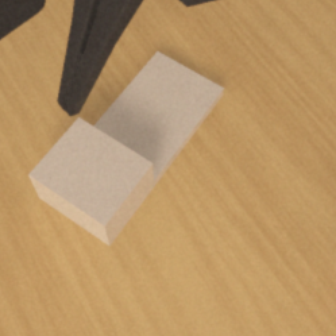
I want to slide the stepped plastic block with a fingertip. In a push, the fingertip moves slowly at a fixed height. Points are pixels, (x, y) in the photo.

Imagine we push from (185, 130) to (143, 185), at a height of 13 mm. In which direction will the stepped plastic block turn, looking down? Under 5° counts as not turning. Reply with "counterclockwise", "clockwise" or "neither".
clockwise
